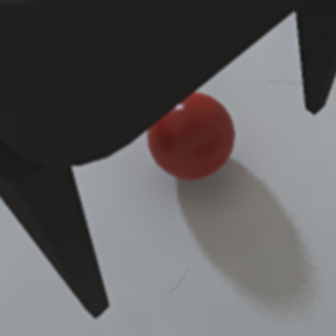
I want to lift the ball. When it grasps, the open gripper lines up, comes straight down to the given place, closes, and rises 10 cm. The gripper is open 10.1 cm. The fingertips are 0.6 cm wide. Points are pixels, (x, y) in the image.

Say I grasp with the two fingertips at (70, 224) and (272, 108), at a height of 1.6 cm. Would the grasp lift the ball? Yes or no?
Yes
